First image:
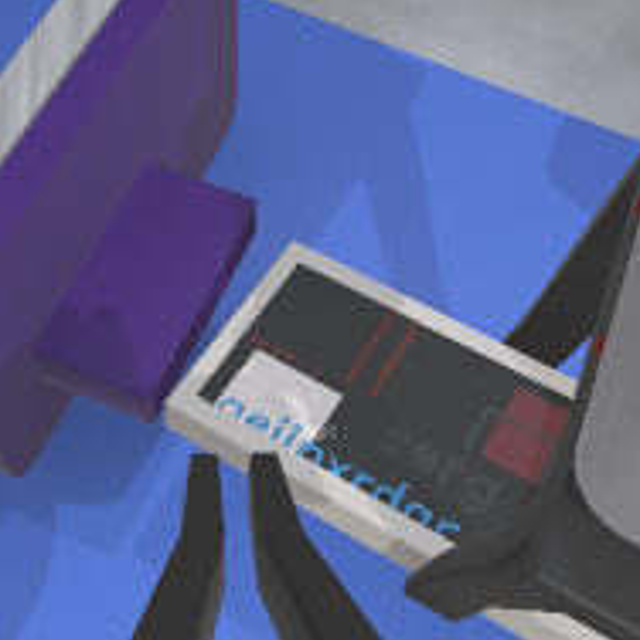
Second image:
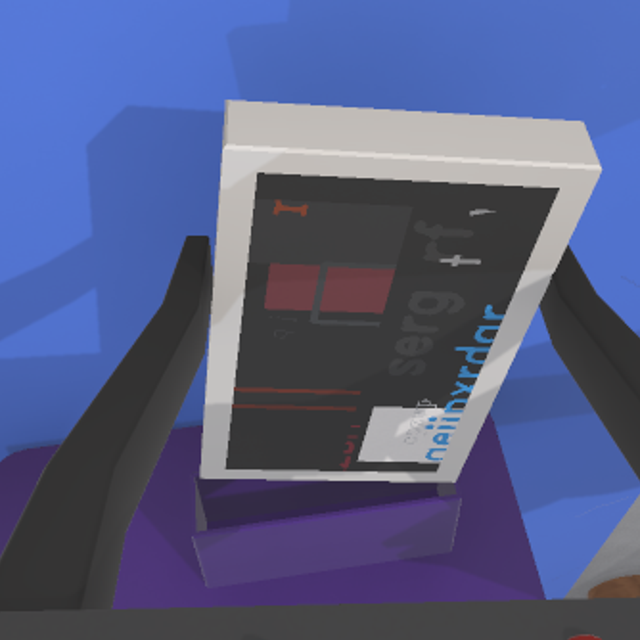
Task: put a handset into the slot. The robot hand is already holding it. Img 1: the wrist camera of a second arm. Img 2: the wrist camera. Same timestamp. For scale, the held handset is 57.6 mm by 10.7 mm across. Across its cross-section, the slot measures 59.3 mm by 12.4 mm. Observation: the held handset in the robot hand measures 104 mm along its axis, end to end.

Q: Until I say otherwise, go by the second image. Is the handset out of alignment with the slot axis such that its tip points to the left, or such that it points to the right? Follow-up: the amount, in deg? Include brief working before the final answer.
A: Tip at (328, 458)
50 mm back along its center line: (360, 332)
If it were straight, that would be at (323, 336)
The difference has a component of 37.5 px to the right
At about 5.22 px/mm, that's 37.5 / 5.22 = 7.2 mm
Its back end leans asin(7.2 / 50) = 8° that way, so its tip points to the left
So: 8 degrees left
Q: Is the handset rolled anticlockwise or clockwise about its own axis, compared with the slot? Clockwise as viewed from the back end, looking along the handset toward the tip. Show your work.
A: Across its tip, its midline runs from (203, 455) to (449, 460)
Matched to the slot, that would run from (203, 467) to (447, 449)
So it's rolled about 5° clockwise
So: Clockwise
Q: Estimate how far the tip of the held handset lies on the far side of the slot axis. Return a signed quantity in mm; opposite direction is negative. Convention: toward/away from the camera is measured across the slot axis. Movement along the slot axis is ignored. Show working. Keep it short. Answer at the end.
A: The second image: tip at (328, 458), slot at (324, 485)
The first image: tip at (230, 328), slot at (207, 308)
Let g be the gap along the axis, d the offset away from the second image's camera, and s the offset to the right in the second image
s ≈ 1.1 mm
In the second image it looks 5.6 mm out along the axis: 0.4 g + 0.92 d - 0.01 s = 5.6
In the first image it looks 7.0 mm out along the axis: 0.97 g + 0.19 d - 0.13 s = 7.0
Solving: g = 6.7 mm, d = 3.2 mm
So: 3.2
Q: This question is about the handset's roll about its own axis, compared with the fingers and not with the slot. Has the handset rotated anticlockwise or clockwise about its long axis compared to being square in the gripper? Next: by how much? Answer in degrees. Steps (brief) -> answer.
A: Across its tip, its midline runs from (203, 455) to (449, 460)
Square in the fingers, that would run from (203, 452) to (449, 463)
So it's rolled about 1° anticlockwise
So: 1 degree anticlockwise
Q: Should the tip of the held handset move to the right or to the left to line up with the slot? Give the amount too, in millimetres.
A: 1.1 mm left
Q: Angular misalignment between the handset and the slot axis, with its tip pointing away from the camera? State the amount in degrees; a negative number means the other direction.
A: -1
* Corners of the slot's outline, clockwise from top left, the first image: (256, 204), (255, 233), (155, 419), (152, 395)
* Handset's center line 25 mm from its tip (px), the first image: (321, 377)
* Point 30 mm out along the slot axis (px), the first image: (324, 351)
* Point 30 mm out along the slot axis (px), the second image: (321, 421)
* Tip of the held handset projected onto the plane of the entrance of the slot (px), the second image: (328, 471)
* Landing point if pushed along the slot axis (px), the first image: (205, 319)
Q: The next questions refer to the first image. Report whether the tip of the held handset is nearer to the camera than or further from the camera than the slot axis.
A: Further
